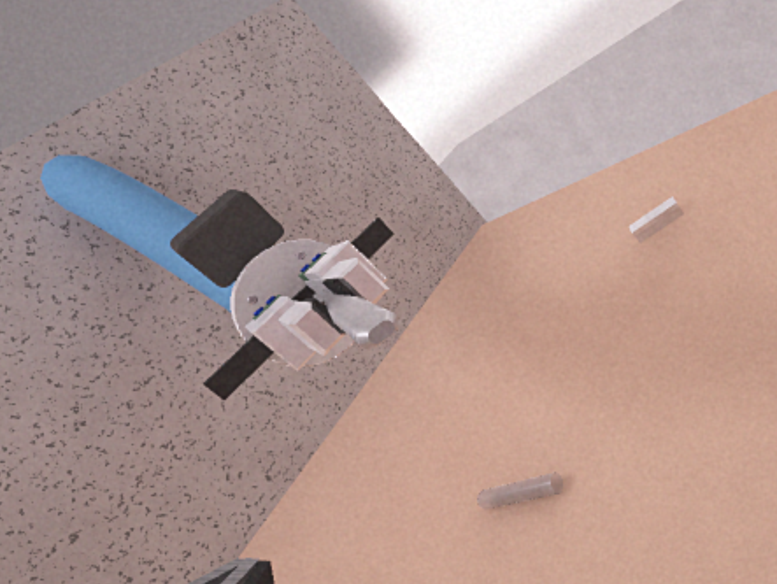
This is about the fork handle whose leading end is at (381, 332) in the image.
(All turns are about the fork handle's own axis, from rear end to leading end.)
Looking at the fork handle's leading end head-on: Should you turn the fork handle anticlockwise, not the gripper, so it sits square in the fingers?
Yes
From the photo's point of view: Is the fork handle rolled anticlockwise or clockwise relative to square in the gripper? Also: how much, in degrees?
Clockwise, 9°
